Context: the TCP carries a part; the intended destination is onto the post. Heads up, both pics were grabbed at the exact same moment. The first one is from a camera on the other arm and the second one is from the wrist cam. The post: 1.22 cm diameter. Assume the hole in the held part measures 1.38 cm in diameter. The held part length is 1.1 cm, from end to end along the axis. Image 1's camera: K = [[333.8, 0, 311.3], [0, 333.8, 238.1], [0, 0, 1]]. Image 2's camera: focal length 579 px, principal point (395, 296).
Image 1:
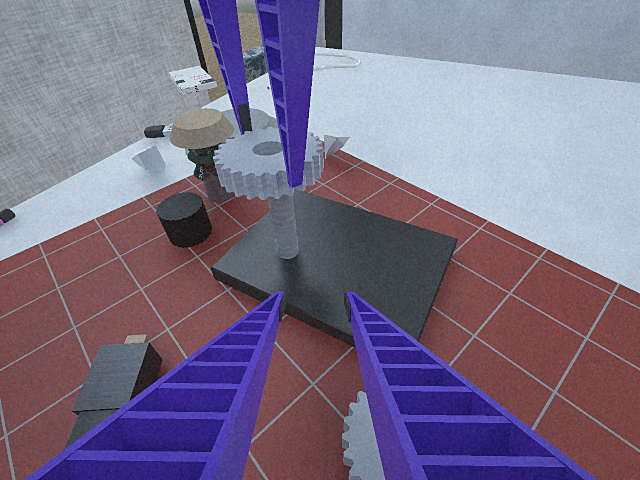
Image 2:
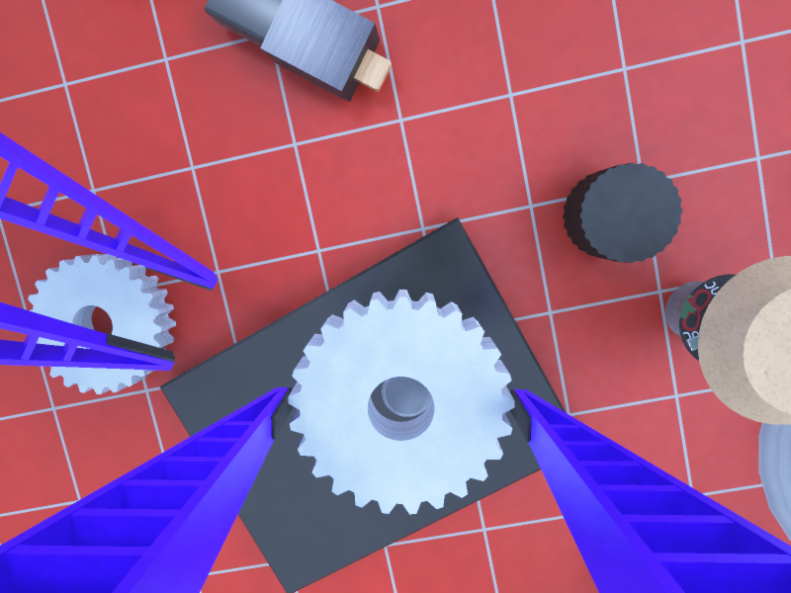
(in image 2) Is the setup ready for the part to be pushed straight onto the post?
No. Swing the part's back end 3° to the left, pivoting on its leading end. Shift the part 1.4 mm to the right and 2.2 mm further from the camera. Then guide it straight on.
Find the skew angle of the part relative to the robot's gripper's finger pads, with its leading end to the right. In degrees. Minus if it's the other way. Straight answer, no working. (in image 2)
0
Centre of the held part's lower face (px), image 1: (271, 170)
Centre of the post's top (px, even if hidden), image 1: (277, 181)
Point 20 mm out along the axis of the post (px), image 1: (271, 142)
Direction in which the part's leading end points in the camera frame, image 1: [0.06, 0.76, 0.65]
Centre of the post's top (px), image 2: (407, 393)
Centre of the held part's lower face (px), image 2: (401, 392)
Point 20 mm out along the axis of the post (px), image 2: (402, 422)
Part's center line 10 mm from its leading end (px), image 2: (401, 407)
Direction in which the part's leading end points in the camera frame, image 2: [0.01, -0.15, 0.99]
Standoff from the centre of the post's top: 7.4 mm
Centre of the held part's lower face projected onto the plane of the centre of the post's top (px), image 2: (402, 383)
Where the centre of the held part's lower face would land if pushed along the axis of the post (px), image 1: (273, 184)
